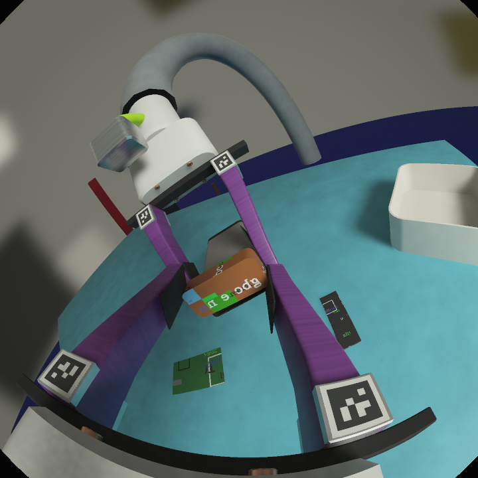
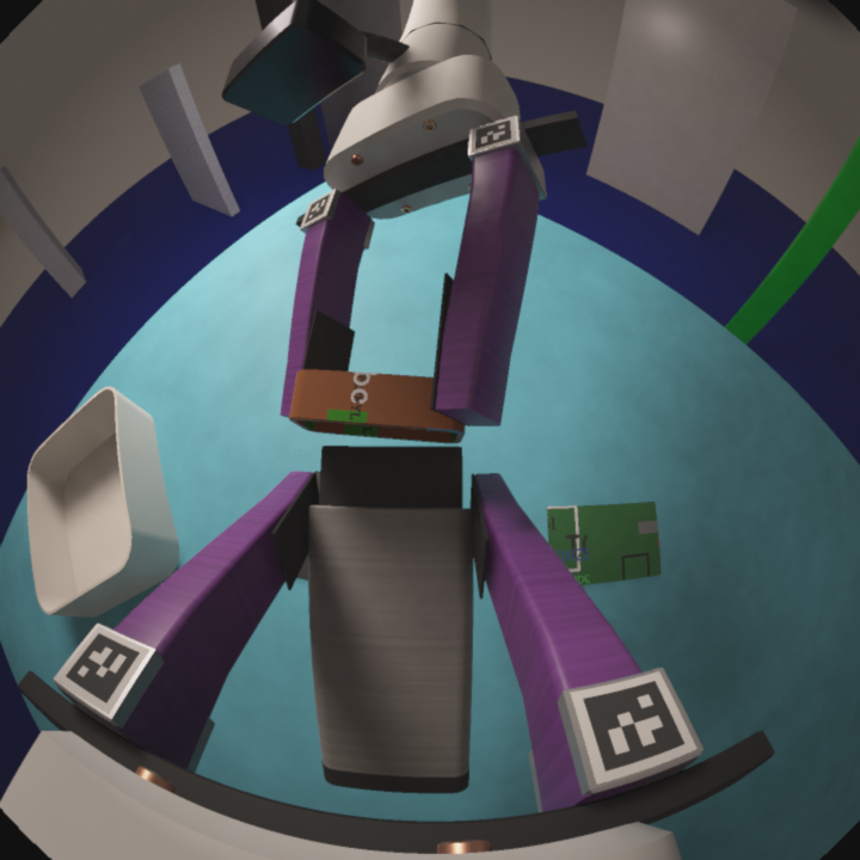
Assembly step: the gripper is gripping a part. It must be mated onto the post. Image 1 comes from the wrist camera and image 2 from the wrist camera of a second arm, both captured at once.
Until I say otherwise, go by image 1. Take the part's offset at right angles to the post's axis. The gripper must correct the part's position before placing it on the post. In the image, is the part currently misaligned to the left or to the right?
To the left
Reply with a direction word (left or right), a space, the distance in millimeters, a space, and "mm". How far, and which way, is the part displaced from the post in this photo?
left 5.9 mm
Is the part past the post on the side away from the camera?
No
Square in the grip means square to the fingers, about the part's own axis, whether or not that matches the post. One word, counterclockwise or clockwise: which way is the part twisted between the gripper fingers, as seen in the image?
counterclockwise
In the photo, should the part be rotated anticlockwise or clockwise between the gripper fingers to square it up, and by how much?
It should be rotated 31.2° clockwise between the fingers.
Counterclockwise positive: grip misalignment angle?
+31.2°
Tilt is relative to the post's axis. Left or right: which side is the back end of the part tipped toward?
Left
